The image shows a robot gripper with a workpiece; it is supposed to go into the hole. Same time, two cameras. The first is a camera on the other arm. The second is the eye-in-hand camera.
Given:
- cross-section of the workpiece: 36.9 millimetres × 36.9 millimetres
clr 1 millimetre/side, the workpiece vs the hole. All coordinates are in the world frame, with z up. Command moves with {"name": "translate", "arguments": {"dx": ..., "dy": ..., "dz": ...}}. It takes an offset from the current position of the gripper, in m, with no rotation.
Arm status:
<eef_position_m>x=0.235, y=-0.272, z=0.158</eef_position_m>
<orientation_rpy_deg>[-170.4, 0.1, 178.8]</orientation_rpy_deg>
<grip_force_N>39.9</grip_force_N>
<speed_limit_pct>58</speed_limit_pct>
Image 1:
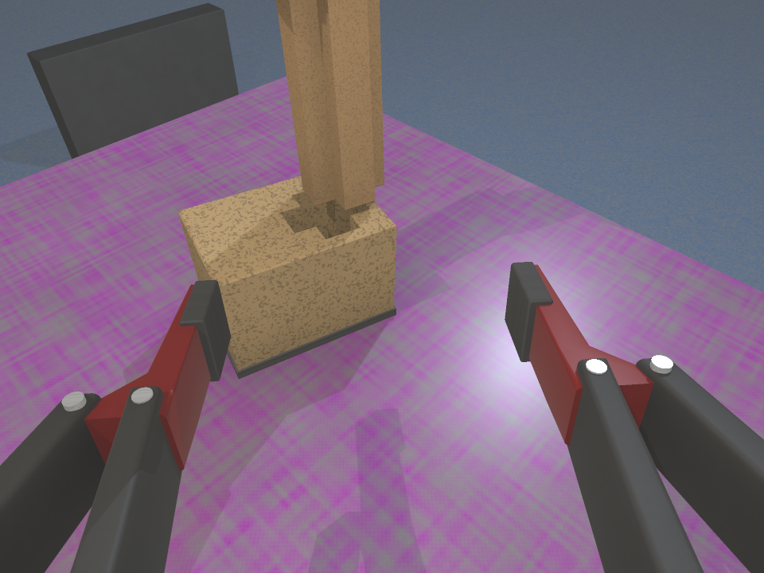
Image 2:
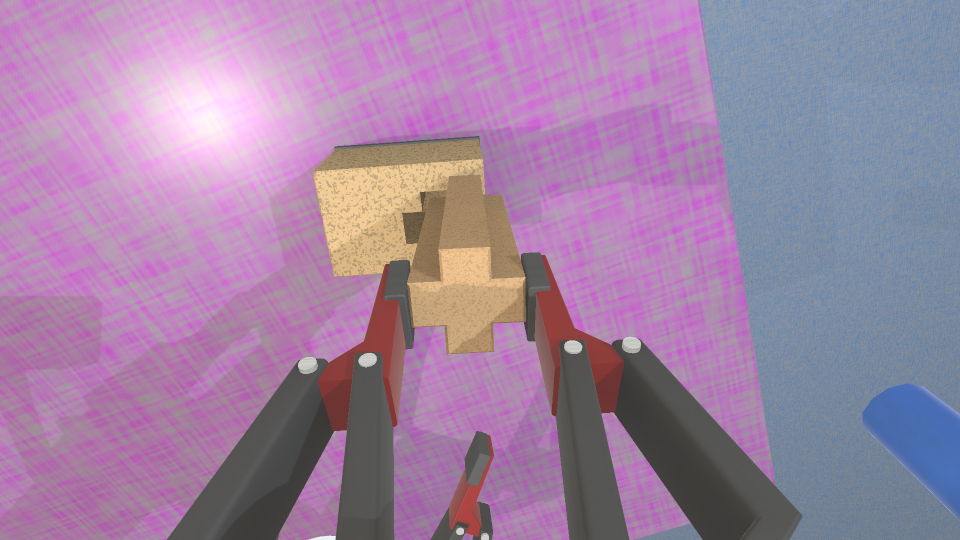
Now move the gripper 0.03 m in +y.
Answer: {"name": "translate", "arguments": {"dx": 0.000, "dy": 0.030, "dz": 0.000}}
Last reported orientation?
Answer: [-170.4, 0.1, 178.8]
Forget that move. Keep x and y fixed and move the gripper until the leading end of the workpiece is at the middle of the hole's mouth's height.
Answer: {"name": "translate", "arguments": {"dx": 0.000, "dy": 0.000, "dz": -0.003}}
